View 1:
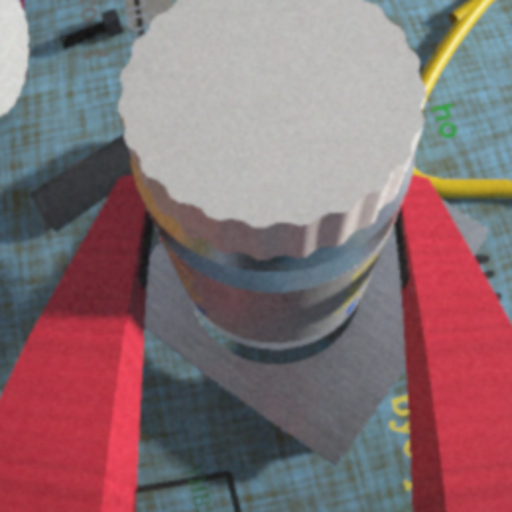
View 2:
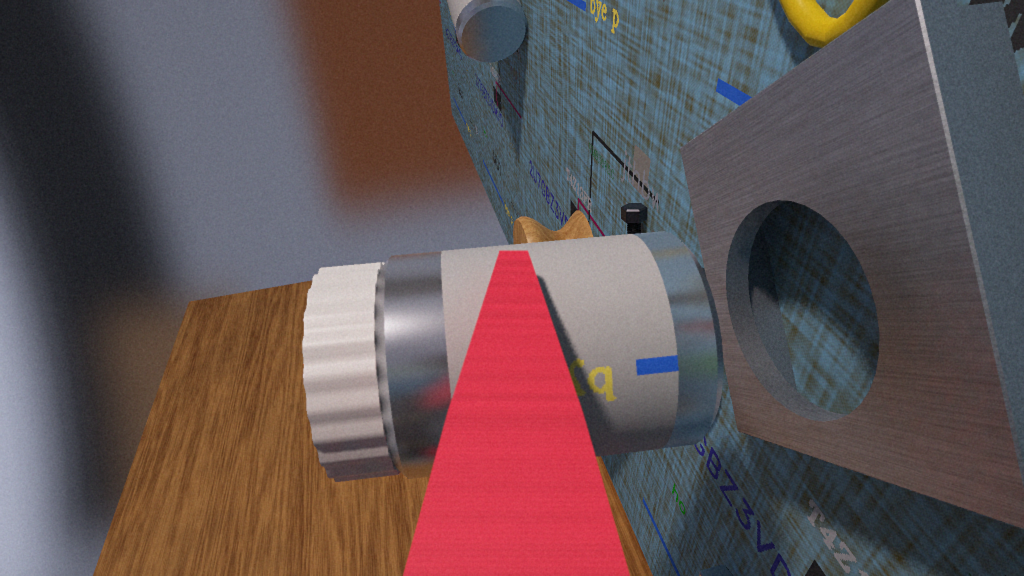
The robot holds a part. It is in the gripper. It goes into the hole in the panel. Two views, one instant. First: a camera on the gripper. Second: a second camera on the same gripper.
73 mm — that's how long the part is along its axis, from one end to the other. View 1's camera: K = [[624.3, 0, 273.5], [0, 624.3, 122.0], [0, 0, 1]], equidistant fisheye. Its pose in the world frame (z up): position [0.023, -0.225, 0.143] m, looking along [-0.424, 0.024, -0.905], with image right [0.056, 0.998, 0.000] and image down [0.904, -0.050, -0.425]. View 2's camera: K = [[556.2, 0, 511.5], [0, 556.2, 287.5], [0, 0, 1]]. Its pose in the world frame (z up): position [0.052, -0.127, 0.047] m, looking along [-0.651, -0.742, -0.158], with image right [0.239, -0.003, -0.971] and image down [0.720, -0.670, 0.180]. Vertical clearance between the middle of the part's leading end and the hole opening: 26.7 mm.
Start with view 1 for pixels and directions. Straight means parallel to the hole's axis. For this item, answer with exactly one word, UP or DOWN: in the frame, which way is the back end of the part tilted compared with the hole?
UP

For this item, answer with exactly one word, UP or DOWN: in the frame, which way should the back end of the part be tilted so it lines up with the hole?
DOWN
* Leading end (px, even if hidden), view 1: (275, 258)
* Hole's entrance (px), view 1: (275, 277)
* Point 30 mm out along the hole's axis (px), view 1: (276, 254)
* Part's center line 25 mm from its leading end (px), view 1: (274, 218)
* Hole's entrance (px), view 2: (788, 310)
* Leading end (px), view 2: (678, 335)
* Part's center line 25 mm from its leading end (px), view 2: (564, 347)
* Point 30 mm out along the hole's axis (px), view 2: (663, 336)
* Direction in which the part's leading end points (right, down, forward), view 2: [0.99, -0.09, 0.08]
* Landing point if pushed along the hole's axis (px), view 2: (788, 312)
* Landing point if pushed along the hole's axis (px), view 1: (274, 279)

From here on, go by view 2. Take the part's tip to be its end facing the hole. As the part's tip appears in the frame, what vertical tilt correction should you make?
Tip tilted up

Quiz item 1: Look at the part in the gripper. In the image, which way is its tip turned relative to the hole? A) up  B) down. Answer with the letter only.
B
